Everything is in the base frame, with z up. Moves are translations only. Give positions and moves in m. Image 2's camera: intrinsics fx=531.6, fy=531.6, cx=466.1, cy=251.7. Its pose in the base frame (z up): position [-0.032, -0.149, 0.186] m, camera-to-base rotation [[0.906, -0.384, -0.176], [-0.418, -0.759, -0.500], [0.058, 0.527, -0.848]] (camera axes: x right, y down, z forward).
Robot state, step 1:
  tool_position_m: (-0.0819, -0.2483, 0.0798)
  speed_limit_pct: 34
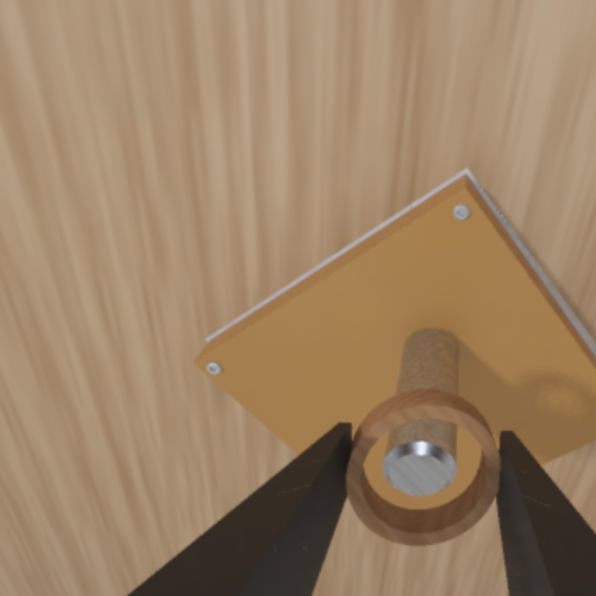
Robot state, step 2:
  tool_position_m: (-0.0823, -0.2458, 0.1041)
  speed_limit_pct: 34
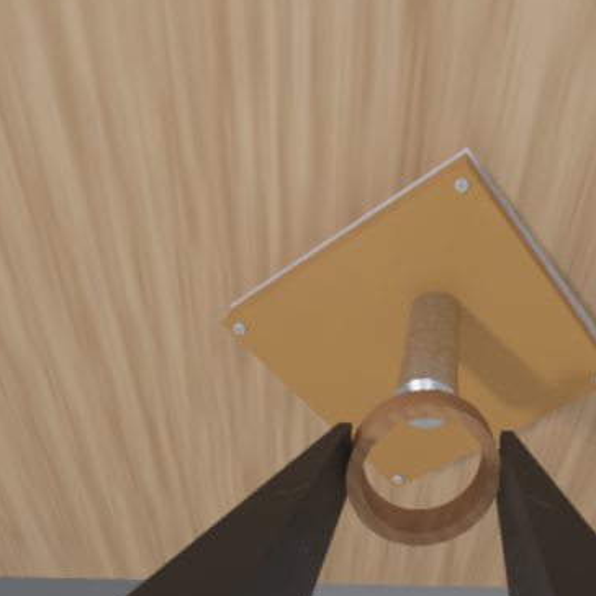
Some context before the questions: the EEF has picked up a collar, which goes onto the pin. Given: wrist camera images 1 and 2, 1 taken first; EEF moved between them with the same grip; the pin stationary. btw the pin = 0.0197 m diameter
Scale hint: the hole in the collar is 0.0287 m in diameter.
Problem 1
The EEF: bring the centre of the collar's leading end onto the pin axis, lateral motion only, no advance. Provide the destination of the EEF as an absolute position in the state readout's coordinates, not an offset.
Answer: (-0.0896, -0.2568, 0.1051)

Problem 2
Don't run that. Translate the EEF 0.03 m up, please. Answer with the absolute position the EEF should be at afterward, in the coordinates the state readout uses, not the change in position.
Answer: (-0.0823, -0.2458, 0.1341)

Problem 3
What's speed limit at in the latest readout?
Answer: 34%

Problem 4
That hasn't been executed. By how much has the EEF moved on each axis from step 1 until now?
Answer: (-0.0004, 0.0025, 0.0243)
